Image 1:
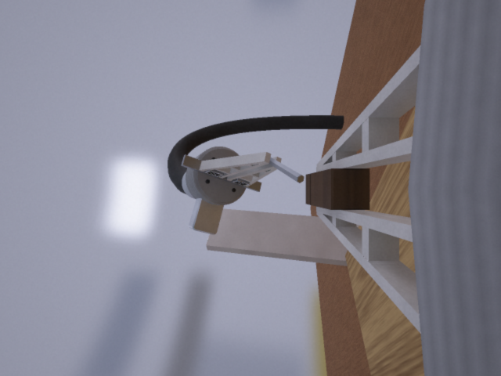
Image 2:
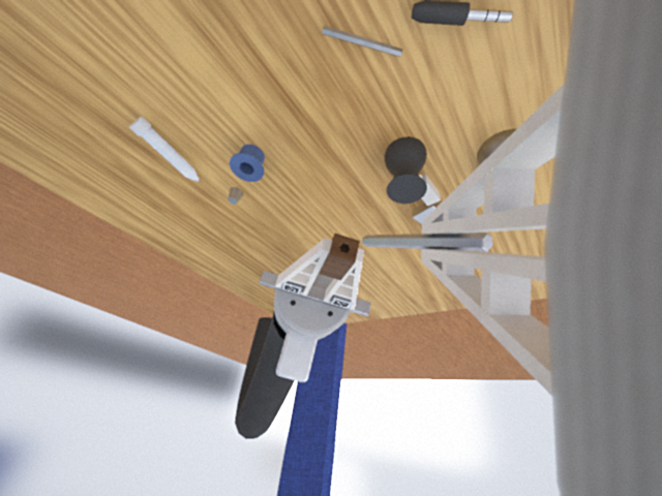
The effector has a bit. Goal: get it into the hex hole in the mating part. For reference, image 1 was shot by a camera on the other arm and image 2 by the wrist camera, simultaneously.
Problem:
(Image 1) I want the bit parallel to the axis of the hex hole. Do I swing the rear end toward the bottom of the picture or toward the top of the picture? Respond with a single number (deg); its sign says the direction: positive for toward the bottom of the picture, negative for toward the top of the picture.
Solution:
24
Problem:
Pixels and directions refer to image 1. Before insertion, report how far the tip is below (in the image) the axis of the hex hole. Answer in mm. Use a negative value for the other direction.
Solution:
-7
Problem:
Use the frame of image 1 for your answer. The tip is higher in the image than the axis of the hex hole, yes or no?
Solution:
Yes
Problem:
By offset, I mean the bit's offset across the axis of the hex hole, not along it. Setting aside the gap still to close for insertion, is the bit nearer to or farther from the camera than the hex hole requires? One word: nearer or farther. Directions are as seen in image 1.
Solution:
nearer
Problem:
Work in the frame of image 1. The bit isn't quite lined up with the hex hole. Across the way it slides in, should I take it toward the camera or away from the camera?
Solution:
away
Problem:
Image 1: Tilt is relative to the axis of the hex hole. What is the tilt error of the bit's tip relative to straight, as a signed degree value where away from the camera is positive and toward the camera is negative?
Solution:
+18°
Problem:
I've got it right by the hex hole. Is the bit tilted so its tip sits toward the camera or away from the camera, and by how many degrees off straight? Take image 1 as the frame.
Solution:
Tip away from the camera, 18°
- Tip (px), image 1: (300, 179)
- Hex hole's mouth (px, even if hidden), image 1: (319, 189)
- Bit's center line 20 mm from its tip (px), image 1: (285, 169)
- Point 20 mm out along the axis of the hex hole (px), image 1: (307, 189)
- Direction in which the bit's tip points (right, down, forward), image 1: [0.32, 0.38, -0.87]
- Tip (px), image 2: (366, 240)
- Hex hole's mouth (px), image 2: (345, 247)
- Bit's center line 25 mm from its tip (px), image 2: (400, 241)
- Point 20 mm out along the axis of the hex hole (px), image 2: (355, 231)
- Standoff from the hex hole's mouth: 21 mm
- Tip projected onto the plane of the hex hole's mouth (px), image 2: (353, 257)
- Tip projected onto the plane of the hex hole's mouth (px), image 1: (311, 177)
